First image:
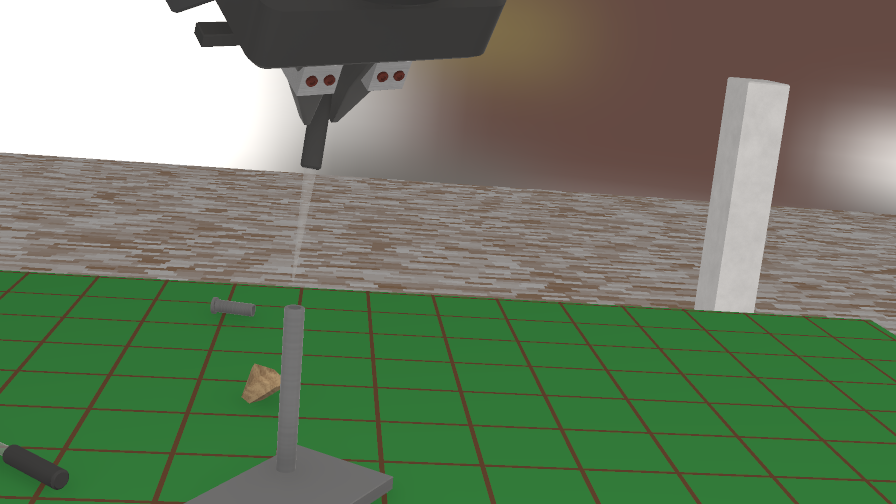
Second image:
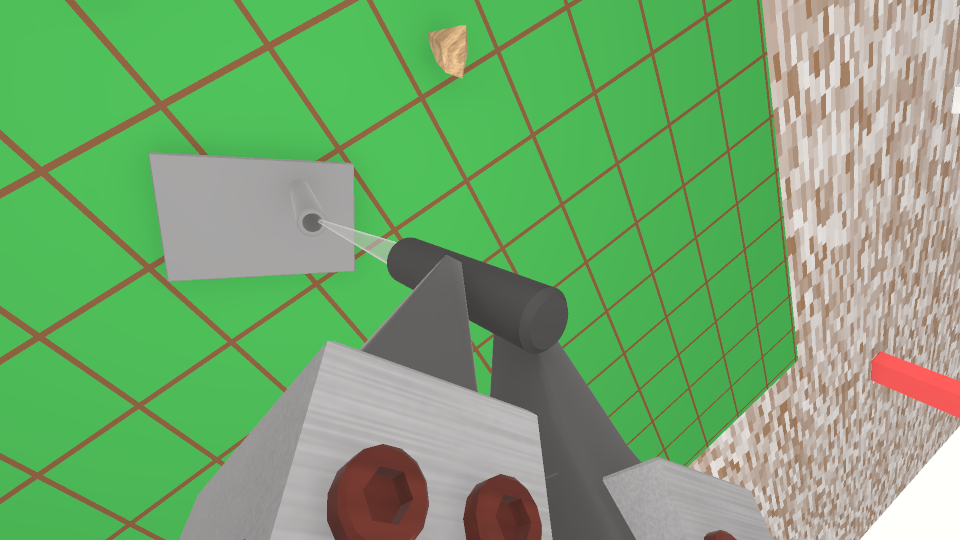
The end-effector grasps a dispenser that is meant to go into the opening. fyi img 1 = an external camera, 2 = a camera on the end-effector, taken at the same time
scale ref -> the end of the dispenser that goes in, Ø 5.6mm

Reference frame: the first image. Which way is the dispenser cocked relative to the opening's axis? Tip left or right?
left
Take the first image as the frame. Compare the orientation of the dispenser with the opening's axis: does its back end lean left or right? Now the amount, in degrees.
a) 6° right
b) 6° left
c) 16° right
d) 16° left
a
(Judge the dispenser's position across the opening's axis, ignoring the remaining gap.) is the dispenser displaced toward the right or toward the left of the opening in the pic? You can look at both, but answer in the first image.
toward the left
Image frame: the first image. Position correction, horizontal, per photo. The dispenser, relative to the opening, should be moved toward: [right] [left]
Right
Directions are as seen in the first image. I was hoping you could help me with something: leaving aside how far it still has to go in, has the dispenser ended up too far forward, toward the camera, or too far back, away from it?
back
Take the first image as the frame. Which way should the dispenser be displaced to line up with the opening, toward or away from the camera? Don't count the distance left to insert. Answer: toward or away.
toward
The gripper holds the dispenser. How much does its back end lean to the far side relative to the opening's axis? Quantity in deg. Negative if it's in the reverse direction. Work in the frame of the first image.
13
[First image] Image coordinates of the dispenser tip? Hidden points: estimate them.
(292, 281)
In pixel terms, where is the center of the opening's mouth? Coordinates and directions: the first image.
(294, 307)
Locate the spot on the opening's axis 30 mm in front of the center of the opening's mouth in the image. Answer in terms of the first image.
(298, 242)
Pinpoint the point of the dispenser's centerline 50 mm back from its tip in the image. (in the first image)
(310, 170)
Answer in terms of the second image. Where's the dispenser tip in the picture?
(319, 221)
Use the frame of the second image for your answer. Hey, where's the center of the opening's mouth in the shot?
(312, 222)
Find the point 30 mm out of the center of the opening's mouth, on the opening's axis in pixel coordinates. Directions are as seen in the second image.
(321, 247)
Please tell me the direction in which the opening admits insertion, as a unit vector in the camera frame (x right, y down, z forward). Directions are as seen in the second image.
[-0.42, -0.31, 0.85]
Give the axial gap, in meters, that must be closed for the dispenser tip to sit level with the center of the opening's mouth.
0.011 m
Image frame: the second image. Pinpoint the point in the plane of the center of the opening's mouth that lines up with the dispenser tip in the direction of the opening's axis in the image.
(316, 213)
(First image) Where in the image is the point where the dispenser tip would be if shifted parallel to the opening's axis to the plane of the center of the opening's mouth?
(291, 305)
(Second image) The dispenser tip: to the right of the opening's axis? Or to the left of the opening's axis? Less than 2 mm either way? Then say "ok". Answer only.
ok
